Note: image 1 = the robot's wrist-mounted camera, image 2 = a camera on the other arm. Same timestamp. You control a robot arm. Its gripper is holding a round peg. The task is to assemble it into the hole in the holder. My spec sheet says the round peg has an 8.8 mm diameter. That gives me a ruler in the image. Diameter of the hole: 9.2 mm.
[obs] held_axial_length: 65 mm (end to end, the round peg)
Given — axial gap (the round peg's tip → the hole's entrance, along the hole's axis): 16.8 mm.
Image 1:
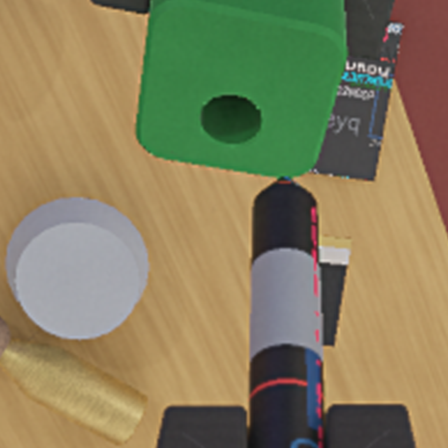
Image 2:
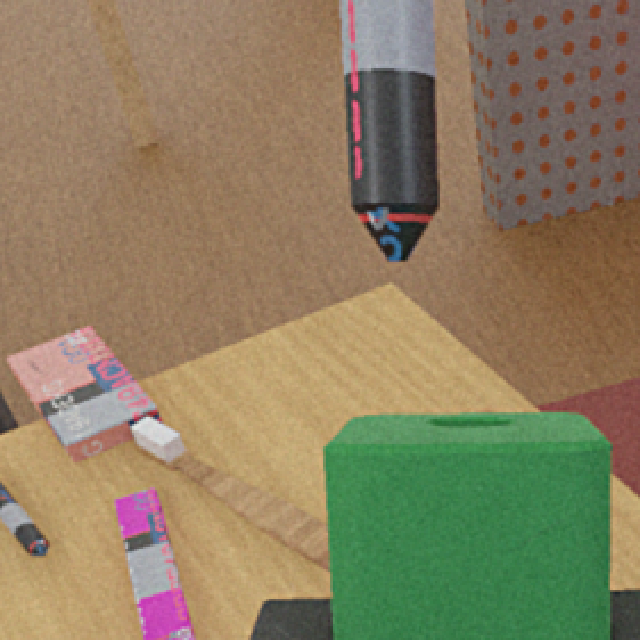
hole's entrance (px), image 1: [231, 121]
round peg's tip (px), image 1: [284, 181]
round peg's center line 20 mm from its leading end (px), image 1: [285, 290]
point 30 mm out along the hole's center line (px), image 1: [224, 269]
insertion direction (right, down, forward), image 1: [-0.04, -0.79, 0.61]
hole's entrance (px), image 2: [471, 421]
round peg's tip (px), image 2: [397, 261]
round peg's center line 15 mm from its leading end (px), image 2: [391, 101]
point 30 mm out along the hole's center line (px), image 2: [465, 130]
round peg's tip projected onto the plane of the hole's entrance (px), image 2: [403, 427]
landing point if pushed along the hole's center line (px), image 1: [284, 103]
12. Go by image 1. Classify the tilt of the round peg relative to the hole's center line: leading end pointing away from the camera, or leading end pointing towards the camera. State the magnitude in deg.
0.0°
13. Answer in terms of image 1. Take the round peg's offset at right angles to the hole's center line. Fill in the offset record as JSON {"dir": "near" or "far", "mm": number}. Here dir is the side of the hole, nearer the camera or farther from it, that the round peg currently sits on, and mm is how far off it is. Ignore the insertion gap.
{"dir": "near", "mm": 3.8}
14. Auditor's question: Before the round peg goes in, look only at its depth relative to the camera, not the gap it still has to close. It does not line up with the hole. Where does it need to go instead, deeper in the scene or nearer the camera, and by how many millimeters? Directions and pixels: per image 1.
Deeper in the scene, 3.8 mm
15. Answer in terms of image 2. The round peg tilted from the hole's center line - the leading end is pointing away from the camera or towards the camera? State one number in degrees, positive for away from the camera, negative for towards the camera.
0.0
